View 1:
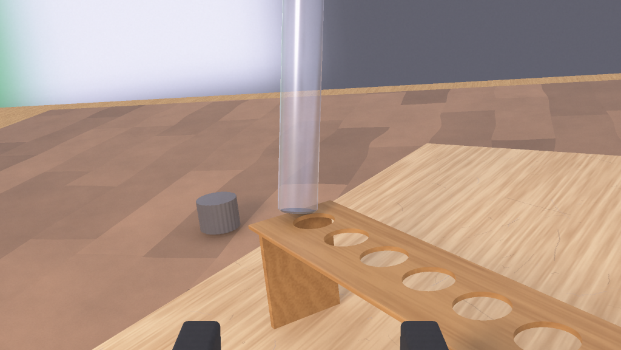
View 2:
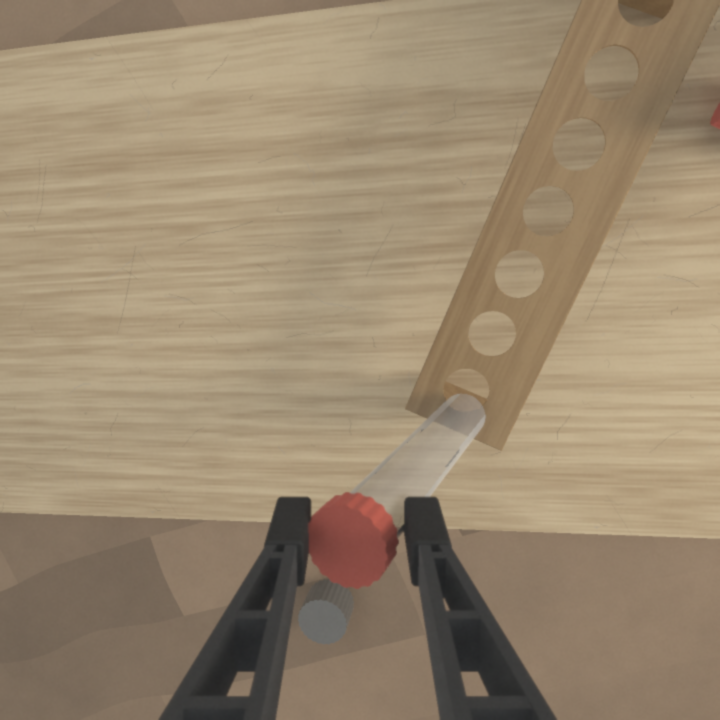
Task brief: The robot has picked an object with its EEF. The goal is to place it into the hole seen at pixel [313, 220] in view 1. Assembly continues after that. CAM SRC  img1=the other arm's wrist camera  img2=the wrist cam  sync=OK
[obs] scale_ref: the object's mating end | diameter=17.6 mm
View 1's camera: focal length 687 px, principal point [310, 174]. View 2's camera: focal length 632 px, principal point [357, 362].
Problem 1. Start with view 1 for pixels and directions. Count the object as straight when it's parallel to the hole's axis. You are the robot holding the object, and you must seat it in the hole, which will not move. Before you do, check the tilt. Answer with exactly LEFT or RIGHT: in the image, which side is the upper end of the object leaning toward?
RIGHT
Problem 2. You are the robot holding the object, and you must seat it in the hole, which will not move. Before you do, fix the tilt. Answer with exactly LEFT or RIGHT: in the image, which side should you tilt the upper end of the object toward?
LEFT
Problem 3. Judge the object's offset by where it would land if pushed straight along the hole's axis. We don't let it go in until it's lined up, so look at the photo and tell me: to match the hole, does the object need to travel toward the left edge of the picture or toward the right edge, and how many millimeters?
Toward the right edge, 7 mm
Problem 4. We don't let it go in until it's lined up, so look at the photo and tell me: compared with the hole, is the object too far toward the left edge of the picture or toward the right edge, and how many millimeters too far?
Toward the left edge, 7 mm
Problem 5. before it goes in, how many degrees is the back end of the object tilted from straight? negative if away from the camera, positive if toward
-10°
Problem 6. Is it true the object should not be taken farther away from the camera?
Yes
